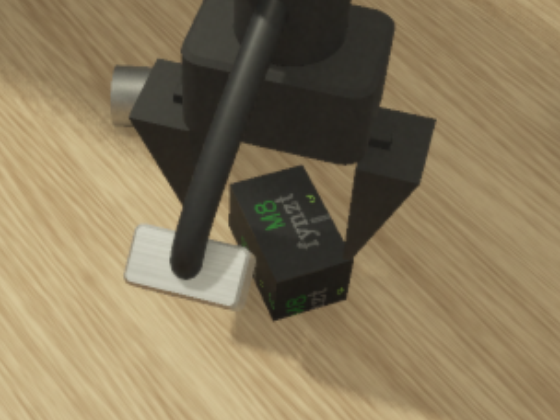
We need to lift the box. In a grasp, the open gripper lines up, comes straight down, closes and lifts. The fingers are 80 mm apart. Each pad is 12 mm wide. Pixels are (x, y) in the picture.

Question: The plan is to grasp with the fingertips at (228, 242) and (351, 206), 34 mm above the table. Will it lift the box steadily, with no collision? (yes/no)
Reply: yes
